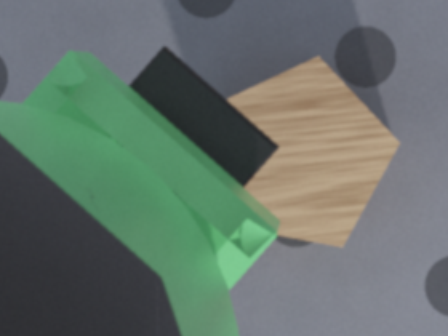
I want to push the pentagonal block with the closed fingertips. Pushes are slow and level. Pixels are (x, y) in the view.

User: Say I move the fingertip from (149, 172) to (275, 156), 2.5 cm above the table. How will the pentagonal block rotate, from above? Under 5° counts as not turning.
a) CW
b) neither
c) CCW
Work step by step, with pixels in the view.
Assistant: In the view, it goes mostly right.
The center of mass is at (300, 151).
The push's line passes through the center of mass.
Pushing right, through the center of mass, slides it with almost no turn.
Answer: b
